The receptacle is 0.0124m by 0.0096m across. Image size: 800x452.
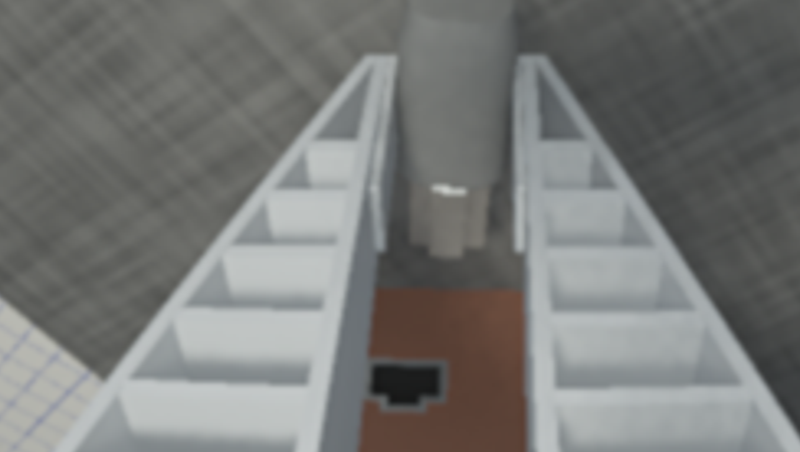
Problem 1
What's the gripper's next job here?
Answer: Swing the held Ethernet plug's rear end 2° to the left and 6° away from the viewer, pivoting on its tip. Move the held Ethernet plug 7.7 mm to the left and 4.5 mm toward the viewer. Then push it straight in.
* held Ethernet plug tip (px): (447, 231)
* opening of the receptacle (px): (405, 380)
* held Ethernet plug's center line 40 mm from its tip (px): (459, 28)
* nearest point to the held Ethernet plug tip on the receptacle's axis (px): (398, 252)
